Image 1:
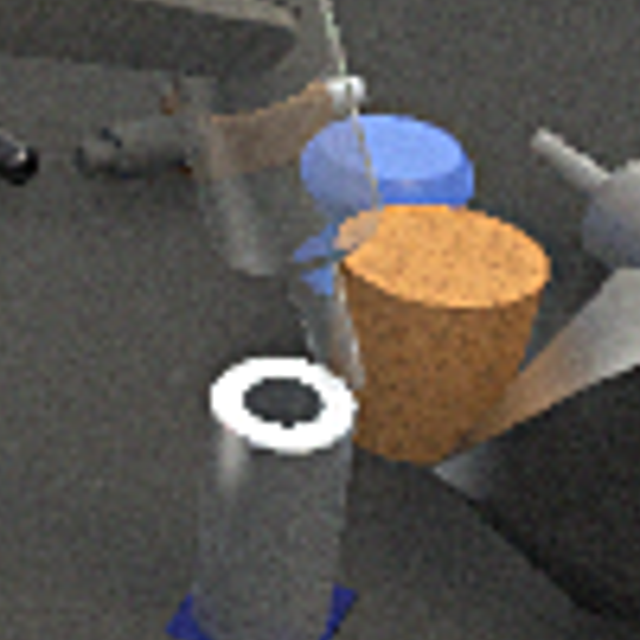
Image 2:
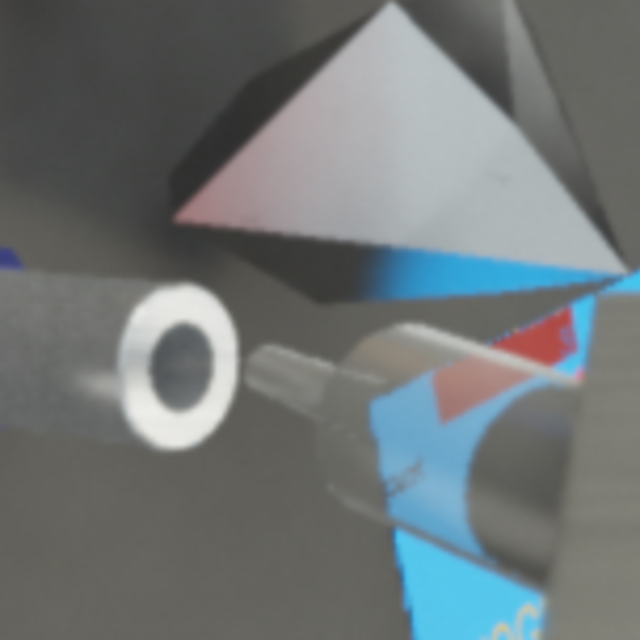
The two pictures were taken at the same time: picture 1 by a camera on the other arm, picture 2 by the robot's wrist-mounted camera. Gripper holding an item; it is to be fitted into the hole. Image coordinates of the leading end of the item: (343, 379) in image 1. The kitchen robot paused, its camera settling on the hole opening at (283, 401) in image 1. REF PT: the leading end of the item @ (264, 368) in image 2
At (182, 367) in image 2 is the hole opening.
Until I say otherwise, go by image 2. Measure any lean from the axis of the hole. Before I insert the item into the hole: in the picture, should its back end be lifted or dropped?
Lifted

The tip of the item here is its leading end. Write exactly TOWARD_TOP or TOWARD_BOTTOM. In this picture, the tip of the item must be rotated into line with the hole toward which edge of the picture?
TOWARD_BOTTOM

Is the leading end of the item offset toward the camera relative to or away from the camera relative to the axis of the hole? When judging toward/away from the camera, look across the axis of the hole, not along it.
away

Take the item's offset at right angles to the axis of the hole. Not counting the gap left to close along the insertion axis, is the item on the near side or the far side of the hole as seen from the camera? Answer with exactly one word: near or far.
far

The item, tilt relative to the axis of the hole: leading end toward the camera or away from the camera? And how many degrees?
away, 16 degrees

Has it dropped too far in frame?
No

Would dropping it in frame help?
Yes
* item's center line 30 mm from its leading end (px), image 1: (279, 161)
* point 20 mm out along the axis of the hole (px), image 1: (300, 254)
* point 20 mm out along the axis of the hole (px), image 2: (348, 386)
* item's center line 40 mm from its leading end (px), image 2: (526, 472)
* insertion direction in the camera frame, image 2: [-0.85, -0.08, 0.52]
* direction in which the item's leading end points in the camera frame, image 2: [-0.66, -0.20, 0.73]
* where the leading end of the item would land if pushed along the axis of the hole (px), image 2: (227, 364)
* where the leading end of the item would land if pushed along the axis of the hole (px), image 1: (339, 414)

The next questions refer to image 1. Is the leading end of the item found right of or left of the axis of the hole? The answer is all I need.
right

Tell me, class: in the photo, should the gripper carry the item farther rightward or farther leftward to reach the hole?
It should carry it farther leftward.
